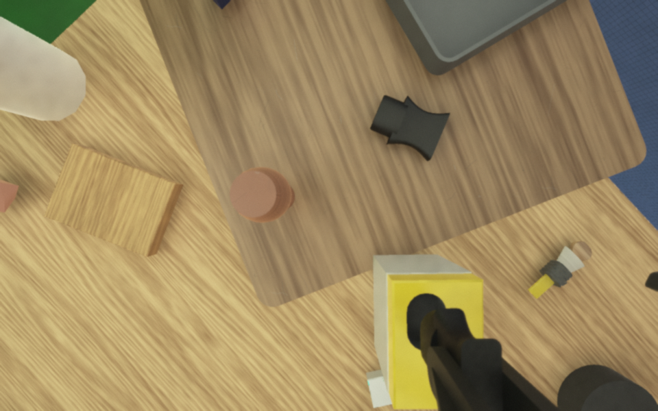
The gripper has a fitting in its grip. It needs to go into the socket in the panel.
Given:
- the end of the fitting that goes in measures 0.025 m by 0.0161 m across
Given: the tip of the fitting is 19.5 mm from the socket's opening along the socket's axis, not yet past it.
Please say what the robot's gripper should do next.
It's lined up and straight, so guide it straight in.
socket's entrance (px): [426, 322]
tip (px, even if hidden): [438, 338]
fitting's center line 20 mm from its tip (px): [454, 358]
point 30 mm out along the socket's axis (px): [446, 347]
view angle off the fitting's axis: 26°
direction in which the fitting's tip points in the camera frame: [0.02, -0.01, 1.00]
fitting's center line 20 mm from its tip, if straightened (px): [454, 358]
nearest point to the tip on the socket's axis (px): [438, 337]
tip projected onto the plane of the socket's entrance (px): [426, 322]
